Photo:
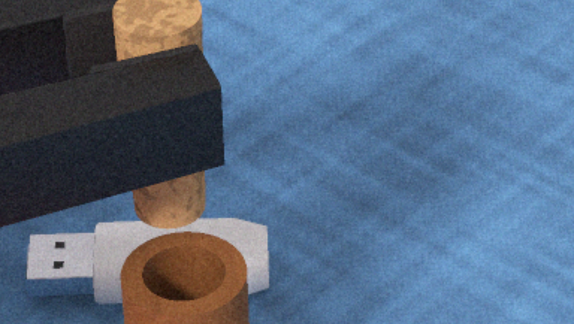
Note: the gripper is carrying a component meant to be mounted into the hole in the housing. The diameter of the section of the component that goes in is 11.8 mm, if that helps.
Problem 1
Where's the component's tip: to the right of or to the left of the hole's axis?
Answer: left

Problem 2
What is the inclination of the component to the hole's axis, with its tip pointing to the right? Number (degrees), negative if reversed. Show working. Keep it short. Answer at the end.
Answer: Tip at [170, 205]
30 mm back along its center line: [159, 43]
If it were straight, that would be at [159, 43]
The difference has a component of 0.0 px to the right
At about 7.11 px/mm, that's 0.0 / 7.11 = 0.0 mm
Its top leans asin(0.0 / 30) = 0° that way
Final answer: 0

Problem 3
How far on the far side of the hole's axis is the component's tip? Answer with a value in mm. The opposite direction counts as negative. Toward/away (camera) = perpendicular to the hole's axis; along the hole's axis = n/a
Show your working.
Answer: Tip at [170, 205], hole at [184, 272]
Gap along the axis ≈ 8.9 mm
Pushed straight in, it lands at [172, 250]
Its miss has a component of 23.0 px further from the camera
Scale that way ≈ 4.37 px/mm
Offset = 23.0 / 4.37 = 5.3 mm
Final answer: +5.3

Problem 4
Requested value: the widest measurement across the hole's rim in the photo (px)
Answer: 83

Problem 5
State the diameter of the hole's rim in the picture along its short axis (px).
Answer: 55

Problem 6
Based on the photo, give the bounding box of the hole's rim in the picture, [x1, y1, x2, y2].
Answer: [142, 245, 225, 301]

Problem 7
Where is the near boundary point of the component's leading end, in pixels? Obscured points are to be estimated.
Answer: [171, 228]

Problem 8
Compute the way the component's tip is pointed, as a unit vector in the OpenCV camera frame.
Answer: [-0.02, 0.78, 0.63]
